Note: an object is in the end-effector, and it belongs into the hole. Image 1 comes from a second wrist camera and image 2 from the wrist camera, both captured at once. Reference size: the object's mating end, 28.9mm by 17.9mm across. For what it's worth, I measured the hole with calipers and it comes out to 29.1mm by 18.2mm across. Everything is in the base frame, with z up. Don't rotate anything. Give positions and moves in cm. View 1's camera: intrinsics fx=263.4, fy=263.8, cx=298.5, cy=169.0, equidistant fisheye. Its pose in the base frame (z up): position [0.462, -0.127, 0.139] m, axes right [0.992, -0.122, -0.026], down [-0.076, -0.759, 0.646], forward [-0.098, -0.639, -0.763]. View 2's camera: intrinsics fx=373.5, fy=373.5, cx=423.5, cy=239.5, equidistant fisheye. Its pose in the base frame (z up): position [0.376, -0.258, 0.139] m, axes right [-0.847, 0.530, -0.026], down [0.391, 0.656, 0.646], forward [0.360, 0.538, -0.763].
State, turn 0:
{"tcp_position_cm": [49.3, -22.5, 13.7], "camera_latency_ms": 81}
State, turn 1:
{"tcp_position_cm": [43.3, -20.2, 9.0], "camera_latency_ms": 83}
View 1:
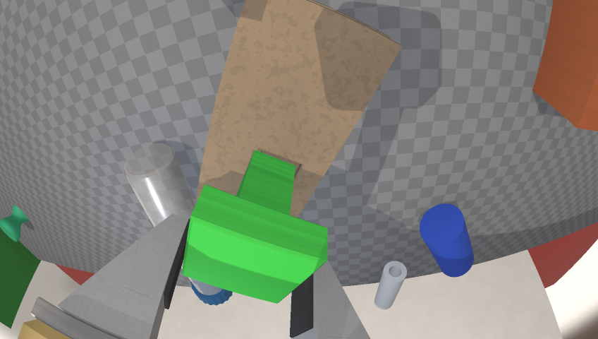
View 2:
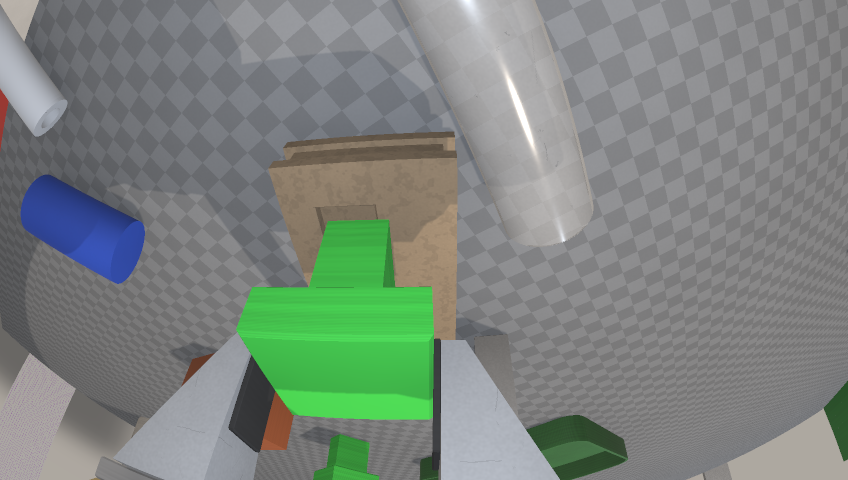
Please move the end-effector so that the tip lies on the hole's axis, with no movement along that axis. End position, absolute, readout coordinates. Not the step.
[43.5, -20.6, 9.0]
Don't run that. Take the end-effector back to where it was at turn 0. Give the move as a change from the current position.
[6.0, -2.3, 4.7]
